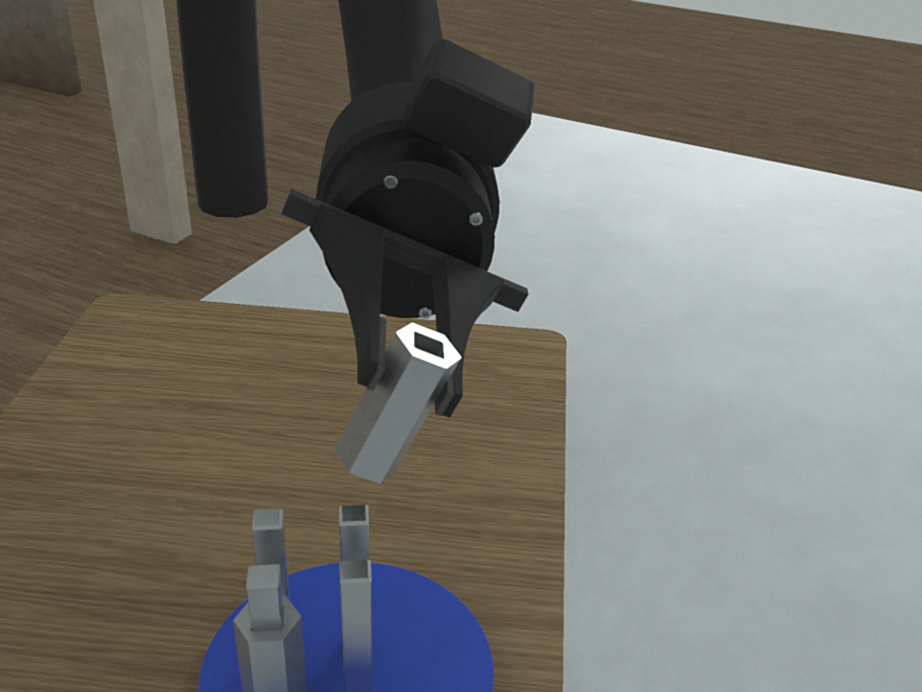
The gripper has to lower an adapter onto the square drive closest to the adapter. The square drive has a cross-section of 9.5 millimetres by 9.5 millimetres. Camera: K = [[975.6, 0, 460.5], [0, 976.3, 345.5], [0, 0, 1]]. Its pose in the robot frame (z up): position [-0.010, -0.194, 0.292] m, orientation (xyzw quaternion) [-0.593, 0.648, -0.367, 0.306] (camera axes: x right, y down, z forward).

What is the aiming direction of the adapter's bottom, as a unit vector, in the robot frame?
[0.00, 0.41, -0.91]
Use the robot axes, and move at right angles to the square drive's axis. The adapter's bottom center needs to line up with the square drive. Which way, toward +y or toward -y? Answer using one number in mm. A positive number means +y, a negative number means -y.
4
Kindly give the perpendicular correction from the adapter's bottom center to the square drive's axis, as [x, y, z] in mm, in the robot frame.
[1.9, 4.0, 0.0]
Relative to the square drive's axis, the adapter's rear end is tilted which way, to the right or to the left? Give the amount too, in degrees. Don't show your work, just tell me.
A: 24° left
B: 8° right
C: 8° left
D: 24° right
D
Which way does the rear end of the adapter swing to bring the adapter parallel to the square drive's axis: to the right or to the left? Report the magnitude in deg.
left, 24°
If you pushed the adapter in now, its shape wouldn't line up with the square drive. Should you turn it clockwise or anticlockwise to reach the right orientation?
Turn it anticlockwise.
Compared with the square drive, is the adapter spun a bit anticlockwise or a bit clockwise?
clockwise
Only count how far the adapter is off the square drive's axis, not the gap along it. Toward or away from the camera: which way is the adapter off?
Toward the camera
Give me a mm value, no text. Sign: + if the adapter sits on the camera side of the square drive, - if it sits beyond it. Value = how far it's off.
2
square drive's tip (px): (353, 513)
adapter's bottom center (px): (365, 460)
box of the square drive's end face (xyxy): [341, 504, 366, 522]
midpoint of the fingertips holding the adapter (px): (410, 392)
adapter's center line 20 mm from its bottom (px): (391, 412)
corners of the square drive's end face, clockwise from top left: (341, 505), (365, 504), (366, 521), (341, 522)
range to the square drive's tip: 32.4 cm
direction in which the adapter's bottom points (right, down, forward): [-0.44, 0.78, 0.45]
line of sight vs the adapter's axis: 55°
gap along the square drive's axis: 23 mm
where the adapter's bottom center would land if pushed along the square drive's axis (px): (366, 516)
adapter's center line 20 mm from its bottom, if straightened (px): (364, 408)
